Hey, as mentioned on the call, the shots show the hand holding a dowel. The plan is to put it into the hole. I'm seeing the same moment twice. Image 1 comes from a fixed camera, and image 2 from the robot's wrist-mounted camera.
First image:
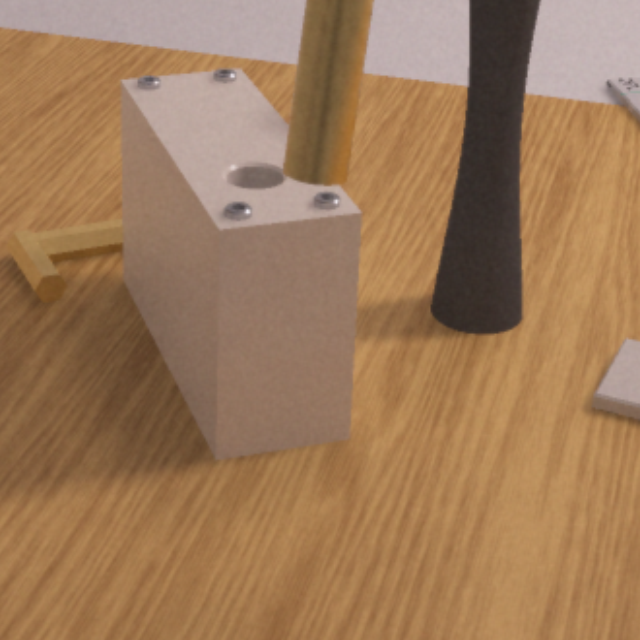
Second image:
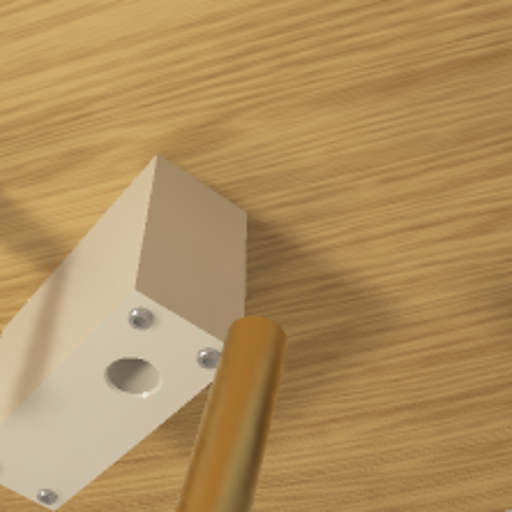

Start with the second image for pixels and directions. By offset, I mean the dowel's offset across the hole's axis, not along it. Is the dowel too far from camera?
No
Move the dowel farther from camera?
Yes
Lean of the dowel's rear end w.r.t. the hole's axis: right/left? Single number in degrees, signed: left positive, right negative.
9
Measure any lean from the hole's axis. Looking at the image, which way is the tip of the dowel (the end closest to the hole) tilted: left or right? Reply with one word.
right
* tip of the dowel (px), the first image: (314, 175)
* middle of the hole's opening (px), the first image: (254, 175)
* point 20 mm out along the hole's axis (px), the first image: (257, 85)
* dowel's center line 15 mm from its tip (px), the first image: (326, 95)
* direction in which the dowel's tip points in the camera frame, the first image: [-0.12, 0.94, 0.32]
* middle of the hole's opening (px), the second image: (133, 378)
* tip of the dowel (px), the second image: (257, 339)
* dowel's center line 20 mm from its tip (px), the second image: (237, 416)
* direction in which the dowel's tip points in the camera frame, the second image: [0.23, -0.53, 0.81]
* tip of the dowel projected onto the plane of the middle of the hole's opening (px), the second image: (257, 276)
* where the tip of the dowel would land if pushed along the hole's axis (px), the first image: (311, 266)
